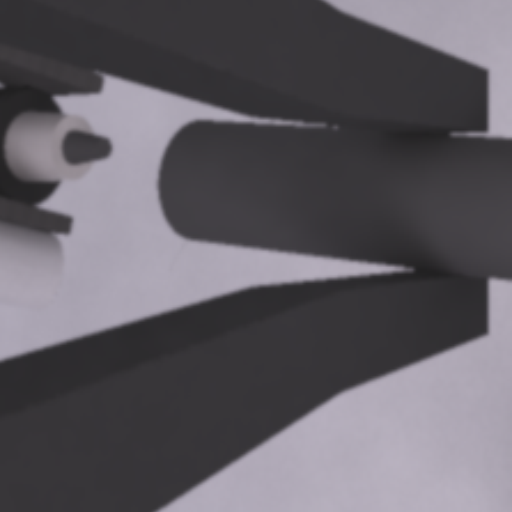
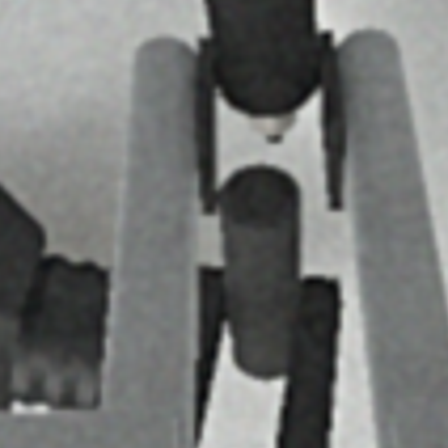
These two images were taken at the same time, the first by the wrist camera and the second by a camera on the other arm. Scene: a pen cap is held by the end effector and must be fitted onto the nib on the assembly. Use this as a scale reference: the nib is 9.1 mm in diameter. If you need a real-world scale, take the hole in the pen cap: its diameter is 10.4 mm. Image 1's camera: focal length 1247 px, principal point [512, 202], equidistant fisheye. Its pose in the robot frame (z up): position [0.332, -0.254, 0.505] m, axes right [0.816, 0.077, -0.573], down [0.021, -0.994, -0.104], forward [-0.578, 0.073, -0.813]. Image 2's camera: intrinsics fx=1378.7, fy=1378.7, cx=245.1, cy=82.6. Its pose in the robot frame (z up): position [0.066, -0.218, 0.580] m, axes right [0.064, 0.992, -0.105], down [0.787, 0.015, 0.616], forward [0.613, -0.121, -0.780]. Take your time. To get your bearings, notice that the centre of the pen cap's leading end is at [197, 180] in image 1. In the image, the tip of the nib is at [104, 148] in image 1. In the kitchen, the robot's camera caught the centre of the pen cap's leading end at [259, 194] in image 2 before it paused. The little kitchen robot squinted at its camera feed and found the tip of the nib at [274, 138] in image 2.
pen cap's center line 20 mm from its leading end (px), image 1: [338, 193]
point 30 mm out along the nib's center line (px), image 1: [304, 152]
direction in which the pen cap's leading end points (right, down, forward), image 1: [-0.89, -0.08, 0.45]
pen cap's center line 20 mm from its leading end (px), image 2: [263, 265]
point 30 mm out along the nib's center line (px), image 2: [286, 246]
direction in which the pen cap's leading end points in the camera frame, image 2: [-0.04, -0.68, -0.73]
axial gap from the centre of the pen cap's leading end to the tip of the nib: 15.2 mm
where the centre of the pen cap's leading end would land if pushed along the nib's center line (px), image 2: [252, 136]
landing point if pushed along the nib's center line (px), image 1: [102, 176]

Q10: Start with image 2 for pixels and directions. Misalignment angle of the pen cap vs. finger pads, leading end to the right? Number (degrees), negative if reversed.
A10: 5

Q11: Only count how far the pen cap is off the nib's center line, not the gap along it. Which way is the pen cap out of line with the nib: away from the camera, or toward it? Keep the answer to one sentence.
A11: It is out of line away from the camera.

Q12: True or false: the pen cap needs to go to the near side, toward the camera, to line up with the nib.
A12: True

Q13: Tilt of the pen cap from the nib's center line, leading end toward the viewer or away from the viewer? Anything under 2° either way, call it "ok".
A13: ok

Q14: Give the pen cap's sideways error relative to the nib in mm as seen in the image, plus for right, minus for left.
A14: -3.4 mm

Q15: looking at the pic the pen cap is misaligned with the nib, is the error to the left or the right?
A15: to the left

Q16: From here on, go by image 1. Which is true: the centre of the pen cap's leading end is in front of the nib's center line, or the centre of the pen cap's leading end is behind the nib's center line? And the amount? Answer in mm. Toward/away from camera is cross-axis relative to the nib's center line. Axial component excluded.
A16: 0.2 mm in front

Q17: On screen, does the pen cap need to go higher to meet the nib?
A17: Yes
